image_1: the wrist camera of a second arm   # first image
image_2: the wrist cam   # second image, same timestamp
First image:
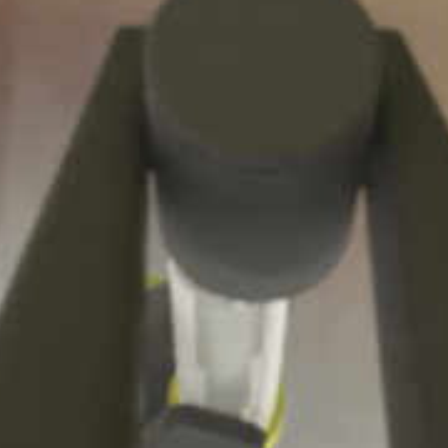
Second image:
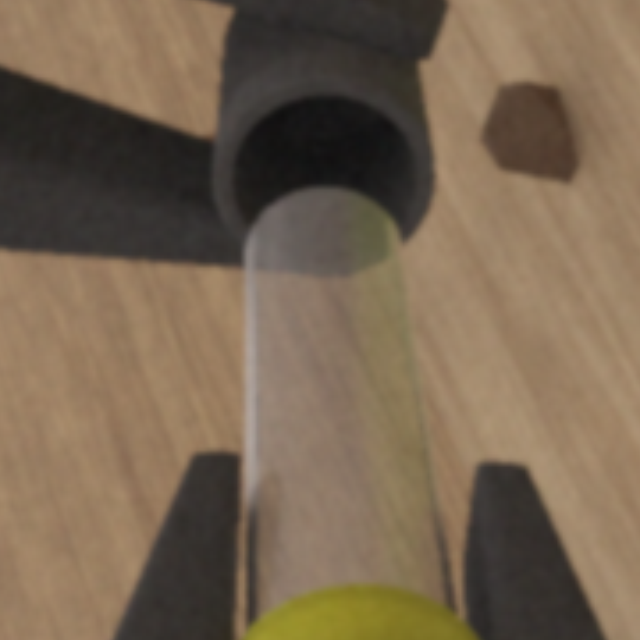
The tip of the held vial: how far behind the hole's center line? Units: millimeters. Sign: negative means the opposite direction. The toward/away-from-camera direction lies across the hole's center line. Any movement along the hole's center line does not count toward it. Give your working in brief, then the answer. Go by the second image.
The second image: tip at (323, 252), hole at (324, 180)
The first image: tip at (230, 242), hole at (255, 207)
Let g be the gap along the axis, d the offset away from the second image's camera, and s the offset to the right in the second image
s ≈ -0.4 mm
In the second image it looks 6.1 mm out along the axis: 0.43 g + 0.9 d = 6.1
In the first image it looks 3.7 mm out along the axis: 0.41 g - 0.2 d - 0.89 s = 3.7
Solving: g = 9.3 mm, d = 2.3 mm
Answer: 2.3
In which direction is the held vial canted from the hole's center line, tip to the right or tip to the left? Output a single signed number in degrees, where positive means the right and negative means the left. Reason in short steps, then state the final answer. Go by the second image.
Tip at (323, 252)
30 mm back along its center line: (339, 453)
If it were straight, that would be at (331, 451)
The difference has a component of 7.2 px to the right
At about 14.3 px/mm, that's 7.2 / 14.3 = 0.5 mm
Its rear end leans asin(0.5 / 30) = 1° that way, so its tip points to the left
Answer: -1
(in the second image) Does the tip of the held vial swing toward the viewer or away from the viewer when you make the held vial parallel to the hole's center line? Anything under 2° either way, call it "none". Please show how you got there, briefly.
Tip at (323, 252)
30 mm back along its center line: (339, 453)
If it were straight, that would be at (331, 451)
The difference has a component of 2.7 px away from the viewer
At about 12.03 px/mm, that's 2.7 / 12.03 = 0.2 mm
Its rear end leans asin(0.2 / 30) = 0° that way
Answer: none
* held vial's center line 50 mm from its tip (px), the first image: (227, 388)
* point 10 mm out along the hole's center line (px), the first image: (253, 248)
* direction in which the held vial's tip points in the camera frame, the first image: [-0.01, -0.61, -0.79]
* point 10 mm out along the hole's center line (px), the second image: (327, 232)
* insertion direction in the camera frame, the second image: [0.00, -0.44, 0.90]
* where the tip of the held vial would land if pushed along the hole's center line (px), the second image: (321, 204)
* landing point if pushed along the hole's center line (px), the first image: (231, 204)
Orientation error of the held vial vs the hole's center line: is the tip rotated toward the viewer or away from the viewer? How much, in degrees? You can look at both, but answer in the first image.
toward, 1°
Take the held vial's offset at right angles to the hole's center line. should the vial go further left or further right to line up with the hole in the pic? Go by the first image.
further right
